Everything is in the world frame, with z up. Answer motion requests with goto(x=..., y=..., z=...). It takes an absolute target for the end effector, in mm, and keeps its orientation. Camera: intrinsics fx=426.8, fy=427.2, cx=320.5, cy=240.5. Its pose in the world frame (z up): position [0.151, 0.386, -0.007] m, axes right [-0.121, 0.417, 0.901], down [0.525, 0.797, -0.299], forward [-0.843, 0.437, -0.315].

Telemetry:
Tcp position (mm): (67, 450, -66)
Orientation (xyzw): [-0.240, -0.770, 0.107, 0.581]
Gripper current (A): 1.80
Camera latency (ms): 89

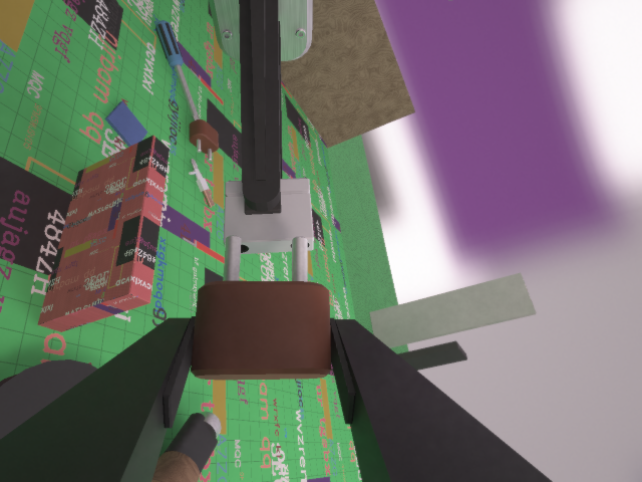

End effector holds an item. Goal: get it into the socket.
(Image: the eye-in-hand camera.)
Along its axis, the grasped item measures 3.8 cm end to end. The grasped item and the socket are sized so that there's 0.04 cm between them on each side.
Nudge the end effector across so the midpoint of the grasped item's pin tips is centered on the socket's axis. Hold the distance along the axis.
goto(x=62, y=458, z=-71)
